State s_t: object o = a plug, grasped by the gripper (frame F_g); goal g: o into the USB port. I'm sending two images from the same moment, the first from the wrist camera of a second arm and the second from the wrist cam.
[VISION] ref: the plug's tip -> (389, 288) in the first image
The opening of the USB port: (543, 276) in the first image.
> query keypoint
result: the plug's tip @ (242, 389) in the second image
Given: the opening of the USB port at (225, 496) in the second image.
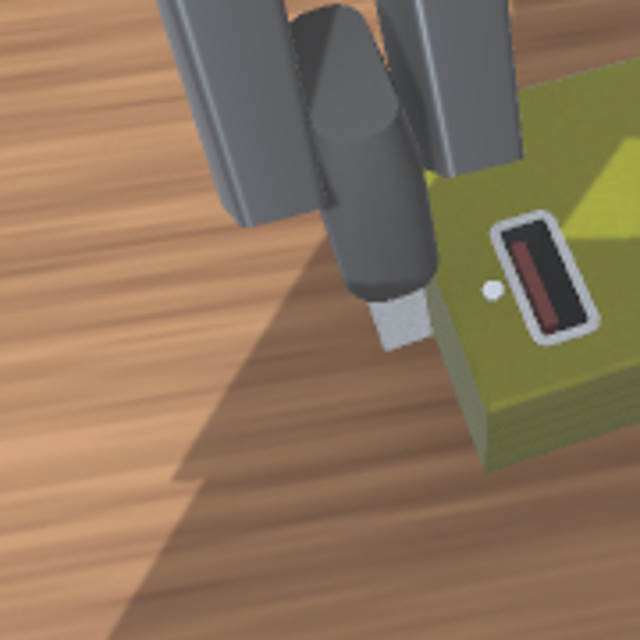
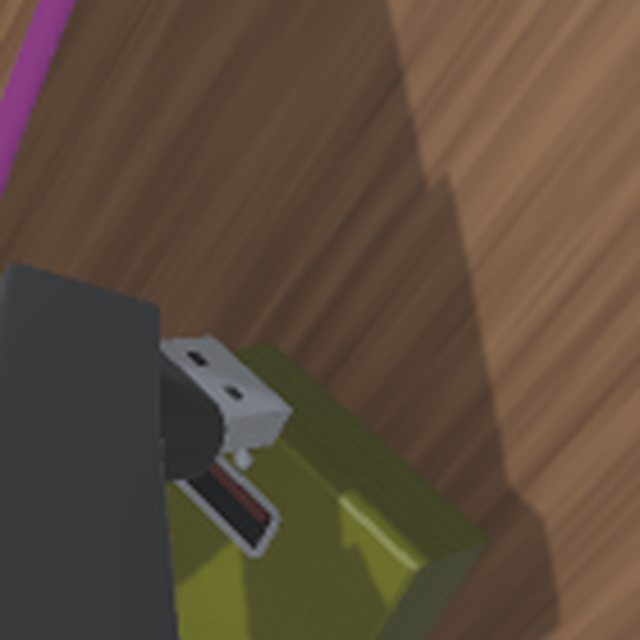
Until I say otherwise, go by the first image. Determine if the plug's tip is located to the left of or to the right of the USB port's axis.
left
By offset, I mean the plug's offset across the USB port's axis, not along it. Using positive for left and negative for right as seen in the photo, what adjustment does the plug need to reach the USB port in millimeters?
-14.4 mm
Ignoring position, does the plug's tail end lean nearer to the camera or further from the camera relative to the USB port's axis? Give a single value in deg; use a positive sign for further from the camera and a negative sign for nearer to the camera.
-2
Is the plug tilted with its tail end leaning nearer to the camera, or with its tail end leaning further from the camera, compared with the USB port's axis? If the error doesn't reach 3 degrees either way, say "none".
none
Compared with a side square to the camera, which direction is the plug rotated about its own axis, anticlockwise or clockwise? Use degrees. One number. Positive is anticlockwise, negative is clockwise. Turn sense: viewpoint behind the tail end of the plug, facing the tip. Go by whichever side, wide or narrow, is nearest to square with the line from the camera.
6
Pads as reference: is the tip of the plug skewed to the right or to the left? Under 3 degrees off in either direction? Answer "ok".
right
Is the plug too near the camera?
Yes
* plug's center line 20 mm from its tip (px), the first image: (361, 167)
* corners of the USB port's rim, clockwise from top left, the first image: (498, 231), (544, 218), (590, 322), (543, 337)
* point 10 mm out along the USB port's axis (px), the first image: (548, 218)
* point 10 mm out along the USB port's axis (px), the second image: (160, 515)
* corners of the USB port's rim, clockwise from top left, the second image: (196, 442), (273, 516), (255, 550), (180, 476)
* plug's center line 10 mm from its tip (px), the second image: (176, 398)
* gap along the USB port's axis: 6.5 mm
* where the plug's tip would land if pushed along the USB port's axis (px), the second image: (284, 380)
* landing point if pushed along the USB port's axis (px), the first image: (391, 323)
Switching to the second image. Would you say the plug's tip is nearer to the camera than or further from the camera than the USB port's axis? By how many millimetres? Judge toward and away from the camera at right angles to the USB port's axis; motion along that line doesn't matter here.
11.7 mm nearer
